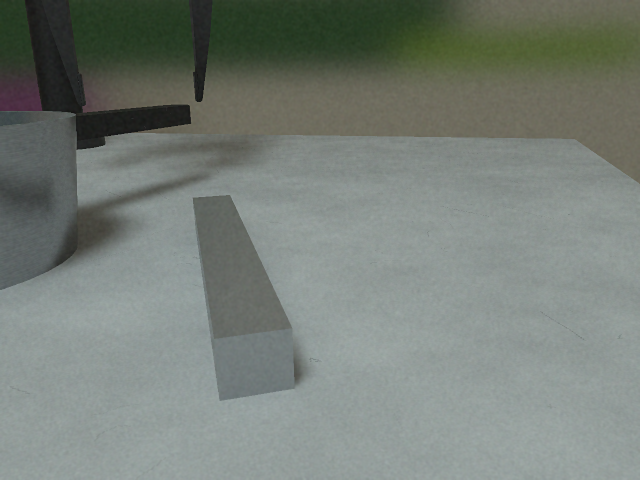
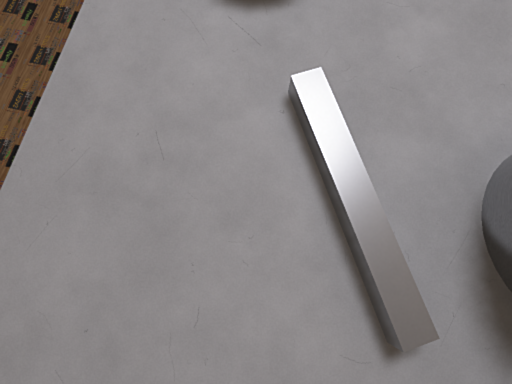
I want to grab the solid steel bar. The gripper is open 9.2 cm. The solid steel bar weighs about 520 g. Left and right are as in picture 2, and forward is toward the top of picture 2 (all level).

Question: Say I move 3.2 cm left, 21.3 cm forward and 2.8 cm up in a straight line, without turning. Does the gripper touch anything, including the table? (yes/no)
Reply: no
